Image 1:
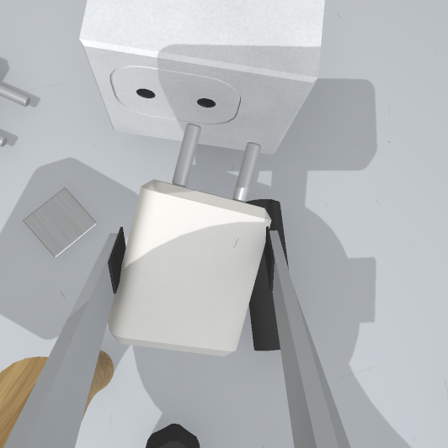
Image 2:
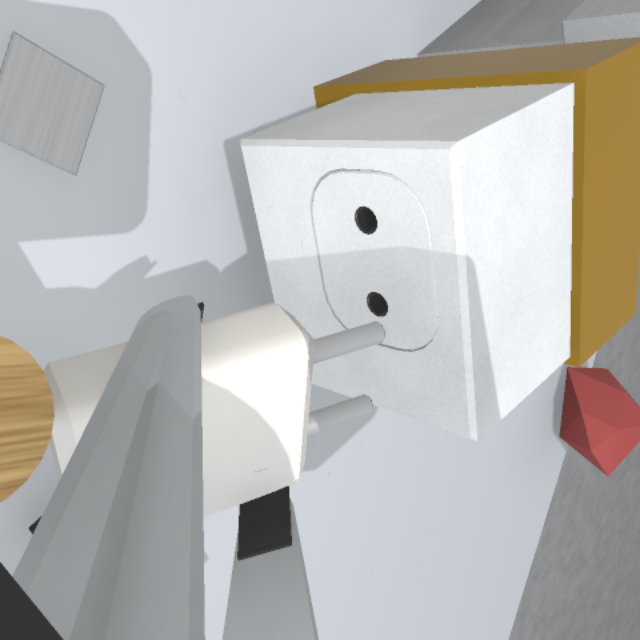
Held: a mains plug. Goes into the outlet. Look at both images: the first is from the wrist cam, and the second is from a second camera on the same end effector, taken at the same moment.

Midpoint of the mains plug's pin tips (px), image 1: (225,134)
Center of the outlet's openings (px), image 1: (176,98)
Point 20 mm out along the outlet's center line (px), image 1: (166,158)
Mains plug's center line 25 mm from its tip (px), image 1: (203,217)
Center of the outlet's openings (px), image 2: (371,263)
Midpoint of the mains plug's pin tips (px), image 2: (374,369)
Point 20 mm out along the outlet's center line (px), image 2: (306,302)
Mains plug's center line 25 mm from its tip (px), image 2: (264,404)
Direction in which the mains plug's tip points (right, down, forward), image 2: [0.89, -0.28, 0.35]
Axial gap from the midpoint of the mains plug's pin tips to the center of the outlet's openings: 13 mm
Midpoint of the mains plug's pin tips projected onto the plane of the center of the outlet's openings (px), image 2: (414,340)
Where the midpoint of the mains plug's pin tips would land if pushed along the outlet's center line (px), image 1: (230,92)
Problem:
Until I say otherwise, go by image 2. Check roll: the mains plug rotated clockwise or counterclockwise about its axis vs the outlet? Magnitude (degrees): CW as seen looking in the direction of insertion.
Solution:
16 degrees clockwise
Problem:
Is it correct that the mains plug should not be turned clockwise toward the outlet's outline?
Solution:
Yes
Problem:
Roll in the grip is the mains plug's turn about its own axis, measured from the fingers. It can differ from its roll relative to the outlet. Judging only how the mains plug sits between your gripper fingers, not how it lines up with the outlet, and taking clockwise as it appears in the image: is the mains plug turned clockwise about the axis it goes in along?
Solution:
Yes
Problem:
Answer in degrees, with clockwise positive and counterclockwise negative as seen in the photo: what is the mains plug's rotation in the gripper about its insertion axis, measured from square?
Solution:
+19°
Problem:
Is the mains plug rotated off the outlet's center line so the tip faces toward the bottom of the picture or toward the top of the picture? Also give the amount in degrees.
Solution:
15 degrees down
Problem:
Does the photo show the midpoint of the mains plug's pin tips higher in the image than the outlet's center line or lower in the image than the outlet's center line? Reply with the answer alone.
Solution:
Lower
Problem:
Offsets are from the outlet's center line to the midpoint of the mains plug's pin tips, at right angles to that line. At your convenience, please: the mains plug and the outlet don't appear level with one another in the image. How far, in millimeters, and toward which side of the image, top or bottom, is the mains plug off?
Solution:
Toward the bottom, 18 mm
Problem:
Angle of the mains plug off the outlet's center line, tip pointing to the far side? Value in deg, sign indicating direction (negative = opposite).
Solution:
-10
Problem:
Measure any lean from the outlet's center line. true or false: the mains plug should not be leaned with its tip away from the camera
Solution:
false
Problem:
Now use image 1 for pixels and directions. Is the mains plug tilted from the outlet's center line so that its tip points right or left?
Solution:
Right
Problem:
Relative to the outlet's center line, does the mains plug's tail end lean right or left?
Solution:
Left
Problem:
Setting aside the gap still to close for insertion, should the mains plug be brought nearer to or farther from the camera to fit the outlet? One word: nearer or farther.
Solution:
farther
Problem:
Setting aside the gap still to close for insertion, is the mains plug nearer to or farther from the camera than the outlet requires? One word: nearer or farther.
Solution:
nearer
